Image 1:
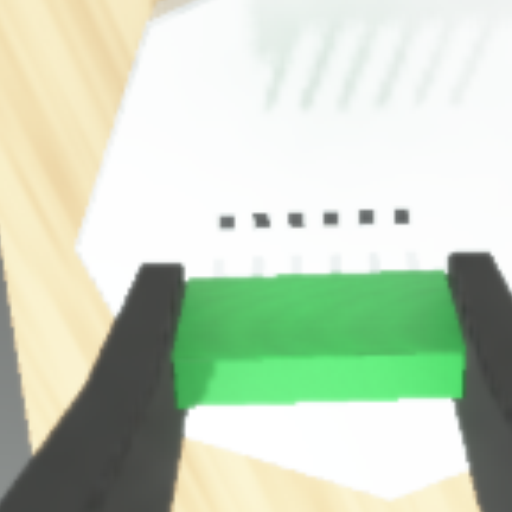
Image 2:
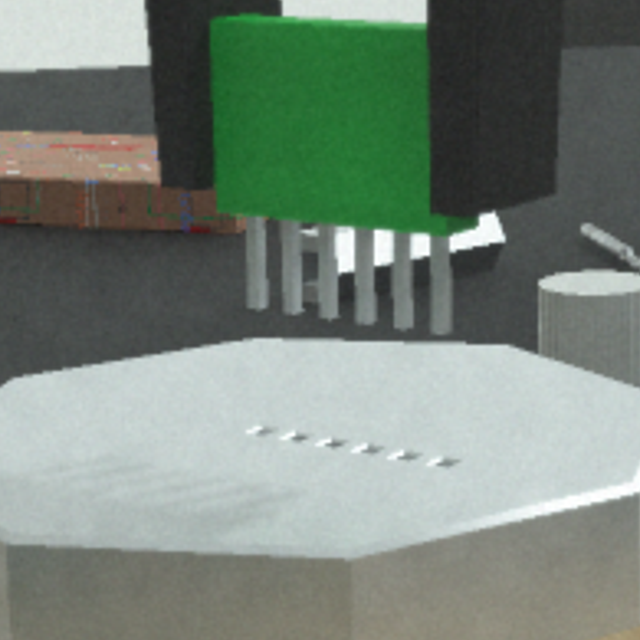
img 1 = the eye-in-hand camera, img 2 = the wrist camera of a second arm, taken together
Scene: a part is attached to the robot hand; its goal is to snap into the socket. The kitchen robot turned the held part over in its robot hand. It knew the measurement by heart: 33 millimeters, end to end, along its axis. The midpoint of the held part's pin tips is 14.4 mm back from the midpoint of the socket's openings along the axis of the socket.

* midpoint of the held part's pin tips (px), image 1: [315, 259]
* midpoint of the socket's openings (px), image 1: [314, 219]
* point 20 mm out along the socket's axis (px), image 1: [316, 276]
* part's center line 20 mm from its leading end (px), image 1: [317, 326]
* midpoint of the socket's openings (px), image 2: [351, 446]
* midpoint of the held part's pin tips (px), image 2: [347, 319]
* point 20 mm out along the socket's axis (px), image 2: [346, 270]
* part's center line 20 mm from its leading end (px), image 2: [342, 141]
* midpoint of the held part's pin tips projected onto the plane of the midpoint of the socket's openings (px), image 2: [351, 446]
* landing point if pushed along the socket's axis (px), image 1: [314, 219]
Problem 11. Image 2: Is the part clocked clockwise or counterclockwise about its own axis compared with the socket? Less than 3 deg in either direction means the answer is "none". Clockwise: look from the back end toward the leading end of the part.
none
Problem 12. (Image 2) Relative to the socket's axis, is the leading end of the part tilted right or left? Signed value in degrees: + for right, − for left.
0
